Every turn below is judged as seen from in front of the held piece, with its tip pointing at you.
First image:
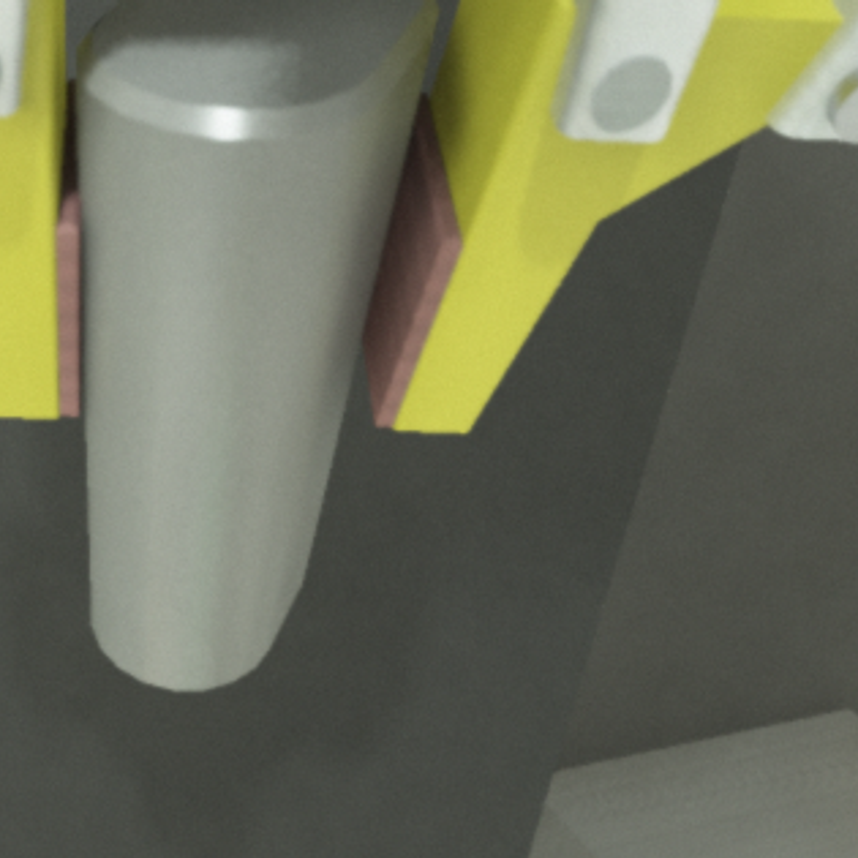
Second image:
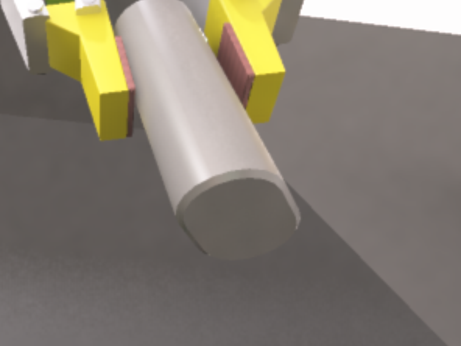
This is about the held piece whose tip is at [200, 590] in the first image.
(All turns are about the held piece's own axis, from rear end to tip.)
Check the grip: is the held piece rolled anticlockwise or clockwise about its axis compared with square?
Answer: anticlockwise
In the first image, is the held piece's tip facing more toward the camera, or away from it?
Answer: away
